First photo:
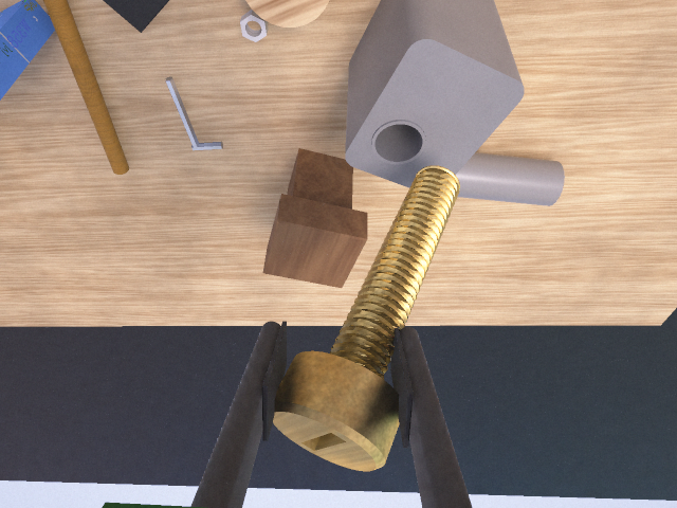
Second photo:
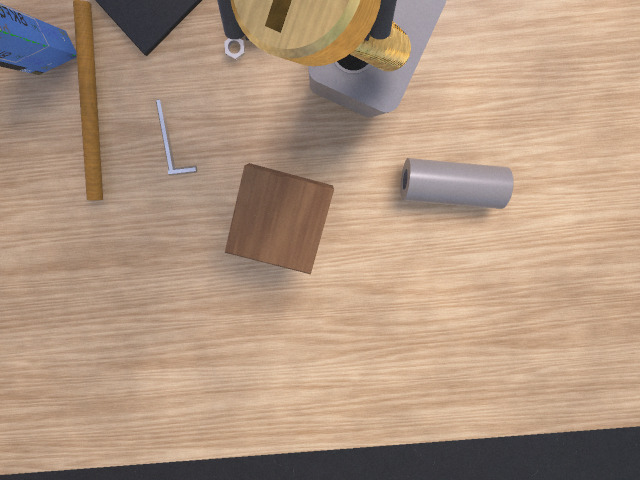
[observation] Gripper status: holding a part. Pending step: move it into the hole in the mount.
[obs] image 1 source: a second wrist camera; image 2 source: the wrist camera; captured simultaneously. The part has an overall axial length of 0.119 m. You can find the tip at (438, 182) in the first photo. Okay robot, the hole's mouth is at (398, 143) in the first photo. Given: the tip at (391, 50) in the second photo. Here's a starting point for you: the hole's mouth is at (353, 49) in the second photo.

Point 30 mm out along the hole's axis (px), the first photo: (401, 191)
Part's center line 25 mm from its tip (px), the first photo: (420, 222)
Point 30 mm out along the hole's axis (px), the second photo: (359, 37)
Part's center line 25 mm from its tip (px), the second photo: (379, 41)
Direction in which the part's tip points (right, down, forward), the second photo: [0.37, -0.22, 0.90]
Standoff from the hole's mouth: 20.1 mm
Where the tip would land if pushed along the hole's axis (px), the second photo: (384, 57)
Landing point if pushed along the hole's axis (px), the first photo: (434, 151)
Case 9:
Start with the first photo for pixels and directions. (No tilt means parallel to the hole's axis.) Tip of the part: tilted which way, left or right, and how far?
21° to the right
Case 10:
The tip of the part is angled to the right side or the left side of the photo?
It is angled to the right side.
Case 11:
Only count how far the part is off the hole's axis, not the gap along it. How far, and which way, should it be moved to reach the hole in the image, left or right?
15.3 mm left
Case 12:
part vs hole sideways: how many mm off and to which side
15.3 mm, right
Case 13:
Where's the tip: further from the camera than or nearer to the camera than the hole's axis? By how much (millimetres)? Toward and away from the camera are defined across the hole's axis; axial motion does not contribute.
7.4 mm further
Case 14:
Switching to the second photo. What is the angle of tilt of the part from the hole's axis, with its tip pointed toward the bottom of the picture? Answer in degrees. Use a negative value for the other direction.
-1
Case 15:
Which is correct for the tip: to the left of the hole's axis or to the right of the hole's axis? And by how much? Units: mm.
16.5 mm right
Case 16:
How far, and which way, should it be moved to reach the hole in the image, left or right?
16.5 mm left
